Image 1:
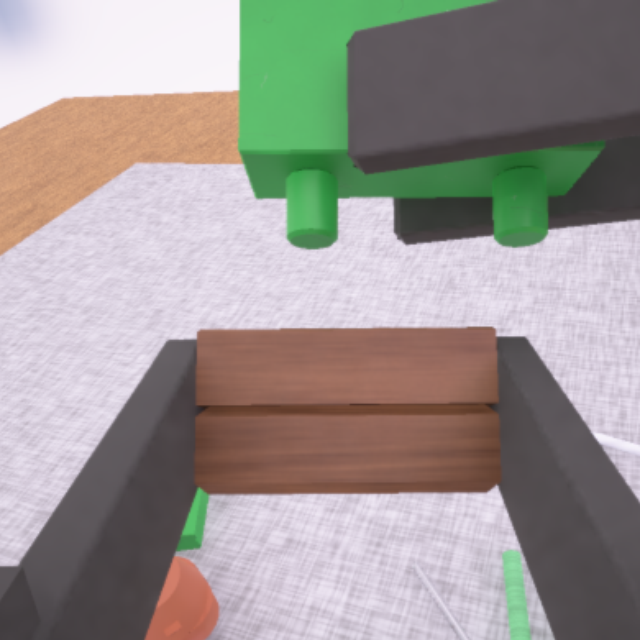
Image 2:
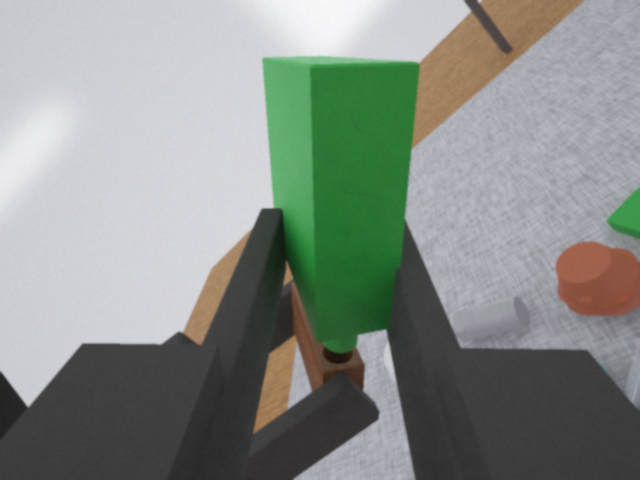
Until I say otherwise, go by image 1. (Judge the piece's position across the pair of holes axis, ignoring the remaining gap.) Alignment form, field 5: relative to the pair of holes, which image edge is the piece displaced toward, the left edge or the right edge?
Right edge
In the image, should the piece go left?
Yes
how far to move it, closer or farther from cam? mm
farther, 2 mm
